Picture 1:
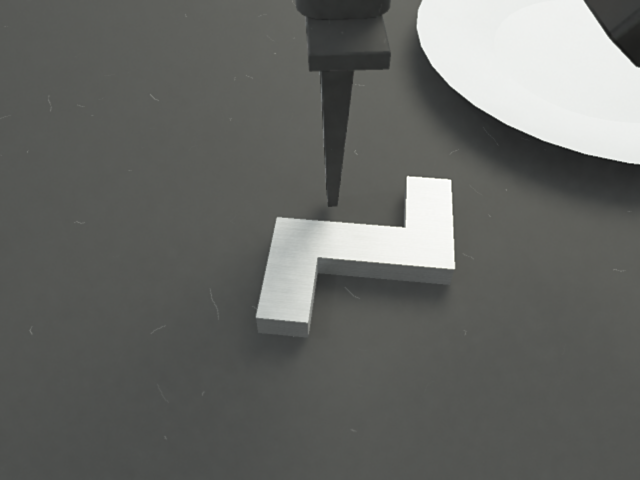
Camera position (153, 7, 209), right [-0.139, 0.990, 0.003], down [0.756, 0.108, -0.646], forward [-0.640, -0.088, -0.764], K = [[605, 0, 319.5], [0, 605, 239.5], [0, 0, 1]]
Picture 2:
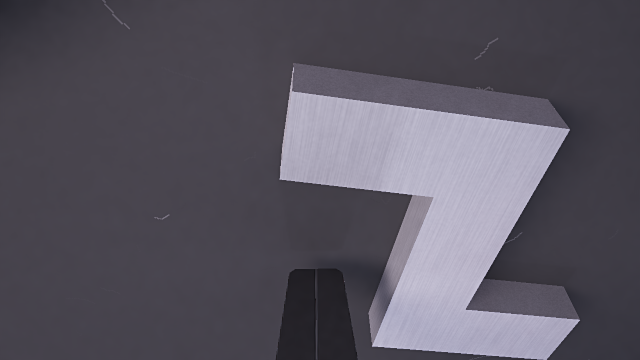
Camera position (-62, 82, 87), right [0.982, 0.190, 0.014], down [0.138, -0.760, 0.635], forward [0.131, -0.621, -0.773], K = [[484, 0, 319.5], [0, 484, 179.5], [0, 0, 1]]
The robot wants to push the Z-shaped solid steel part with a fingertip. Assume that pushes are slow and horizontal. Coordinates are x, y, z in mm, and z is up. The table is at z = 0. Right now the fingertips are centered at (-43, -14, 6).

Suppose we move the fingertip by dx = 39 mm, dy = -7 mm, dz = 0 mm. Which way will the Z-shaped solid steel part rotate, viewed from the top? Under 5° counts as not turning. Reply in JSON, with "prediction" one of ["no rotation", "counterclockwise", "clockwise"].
{"prediction": "counterclockwise"}
